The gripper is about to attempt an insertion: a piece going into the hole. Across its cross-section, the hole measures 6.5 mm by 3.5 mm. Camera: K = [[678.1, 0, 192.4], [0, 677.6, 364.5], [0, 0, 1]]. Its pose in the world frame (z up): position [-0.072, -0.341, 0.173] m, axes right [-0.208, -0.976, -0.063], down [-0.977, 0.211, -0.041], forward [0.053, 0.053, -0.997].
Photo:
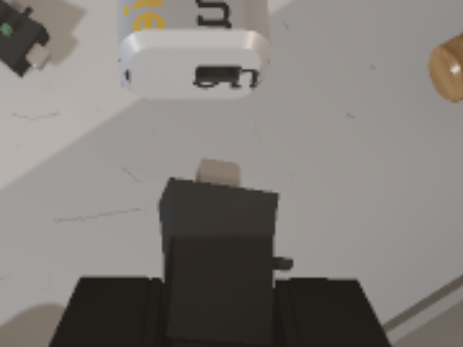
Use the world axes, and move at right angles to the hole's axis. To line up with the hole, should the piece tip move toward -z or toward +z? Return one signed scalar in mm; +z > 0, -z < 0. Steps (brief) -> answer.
Move to the right ≈ 0.9 mm, along [-0.15, -0.99, 0.00]
Move further from the camera ≈ 3.7 mm, along [-0.18, 0.03, -0.98]
z: 0.9 × 0.0 + 3.7 × -0.98 = -3.6 mm
Final answer: -3.6

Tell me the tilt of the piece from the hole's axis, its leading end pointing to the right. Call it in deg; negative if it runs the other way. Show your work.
Leading end at (217, 165)
20 mm back along its center line: (217, 291)
If it were straight, that would be at (225, 292)
The difference has a component of 8.0 px to the left
At about 7.06 px/mm, that's 8.0 / 7.06 = 1.1 mm
Its tail end leans asin(1.1 / 20) = 3° that way, so its leading end points to the right
Final answer: 3

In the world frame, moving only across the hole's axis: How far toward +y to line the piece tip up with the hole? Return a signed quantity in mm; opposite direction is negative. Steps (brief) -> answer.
Move to the right ≈ 0.9 mm, along [-0.15, -0.99, 0.00]
Move further from the camera ≈ 3.7 mm, along [-0.18, 0.03, -0.98]
y: 0.9 × -0.99 + 3.7 × 0.03 = -0.8 mm
Final answer: -0.8

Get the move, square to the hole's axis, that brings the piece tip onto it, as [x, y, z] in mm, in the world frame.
[-0.8, -0.8, -3.7]

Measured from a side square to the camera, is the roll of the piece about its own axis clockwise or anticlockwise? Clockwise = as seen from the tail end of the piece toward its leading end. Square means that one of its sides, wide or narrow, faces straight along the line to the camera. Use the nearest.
clockwise

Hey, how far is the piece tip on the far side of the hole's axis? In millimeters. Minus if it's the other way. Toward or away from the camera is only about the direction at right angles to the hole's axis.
-3.7

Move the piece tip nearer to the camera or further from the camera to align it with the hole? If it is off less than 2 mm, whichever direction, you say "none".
further

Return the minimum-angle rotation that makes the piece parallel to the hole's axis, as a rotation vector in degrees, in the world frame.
[0, -2, 3]

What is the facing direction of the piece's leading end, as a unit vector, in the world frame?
[0.96, -0.20, -0.21]

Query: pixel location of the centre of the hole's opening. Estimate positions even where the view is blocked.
(217, 73)

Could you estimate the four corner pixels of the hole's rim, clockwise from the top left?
(198, 66), (239, 66), (236, 80), (196, 80)

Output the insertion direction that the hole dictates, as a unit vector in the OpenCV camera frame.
[-0.05, -0.97, 0.23]

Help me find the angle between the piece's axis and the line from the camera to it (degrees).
59°

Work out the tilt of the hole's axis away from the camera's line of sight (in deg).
54°

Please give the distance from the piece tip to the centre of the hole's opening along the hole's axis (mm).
18.3 mm

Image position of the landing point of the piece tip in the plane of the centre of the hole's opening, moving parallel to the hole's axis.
(211, 59)
